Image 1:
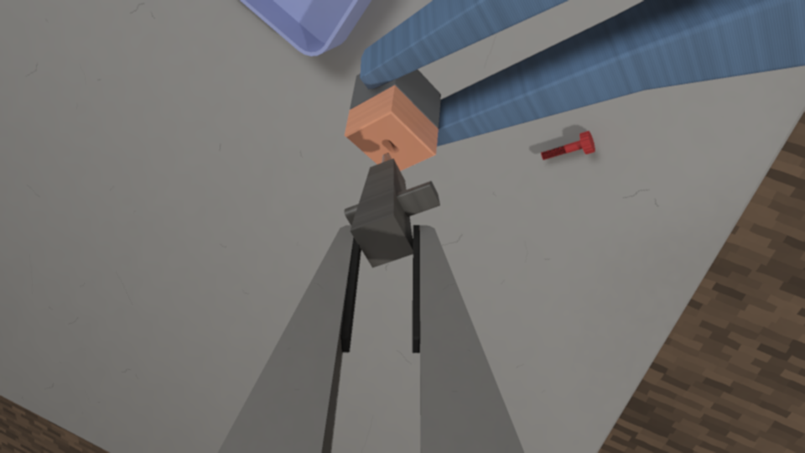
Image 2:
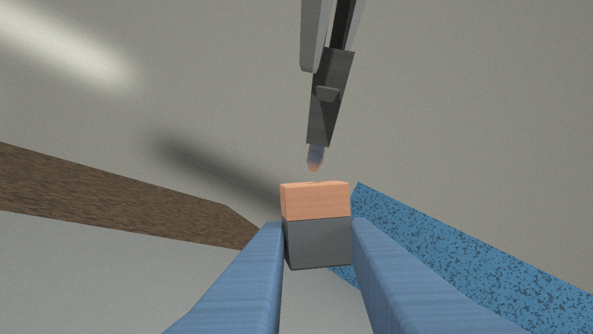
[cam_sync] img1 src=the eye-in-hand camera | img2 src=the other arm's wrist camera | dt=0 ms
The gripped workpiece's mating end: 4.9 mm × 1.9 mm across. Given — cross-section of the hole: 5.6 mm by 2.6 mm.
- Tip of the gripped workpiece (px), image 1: (388, 155)
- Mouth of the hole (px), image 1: (390, 146)
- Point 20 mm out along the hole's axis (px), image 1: (381, 207)
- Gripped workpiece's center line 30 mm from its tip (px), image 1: (383, 225)
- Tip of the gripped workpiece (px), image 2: (312, 171)
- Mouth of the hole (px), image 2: (312, 183)
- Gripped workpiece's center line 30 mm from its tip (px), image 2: (331, 71)
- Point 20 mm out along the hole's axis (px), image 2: (308, 116)
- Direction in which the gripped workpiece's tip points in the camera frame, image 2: [-0.17, 0.96, 0.24]
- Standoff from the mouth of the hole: 4 mm
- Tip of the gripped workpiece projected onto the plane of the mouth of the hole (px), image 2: (313, 183)
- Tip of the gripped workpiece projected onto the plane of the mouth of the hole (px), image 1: (390, 145)
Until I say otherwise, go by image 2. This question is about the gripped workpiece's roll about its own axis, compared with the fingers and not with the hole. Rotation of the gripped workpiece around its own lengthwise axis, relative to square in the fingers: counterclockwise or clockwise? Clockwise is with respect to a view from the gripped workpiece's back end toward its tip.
Counterclockwise
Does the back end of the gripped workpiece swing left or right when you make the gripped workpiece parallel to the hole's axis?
Left
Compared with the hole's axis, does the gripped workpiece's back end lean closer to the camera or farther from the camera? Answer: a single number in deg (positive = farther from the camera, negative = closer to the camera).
-12
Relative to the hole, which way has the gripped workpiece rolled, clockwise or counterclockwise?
Clockwise
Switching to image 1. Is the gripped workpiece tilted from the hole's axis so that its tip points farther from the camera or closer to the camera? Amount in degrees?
Farther, 18°
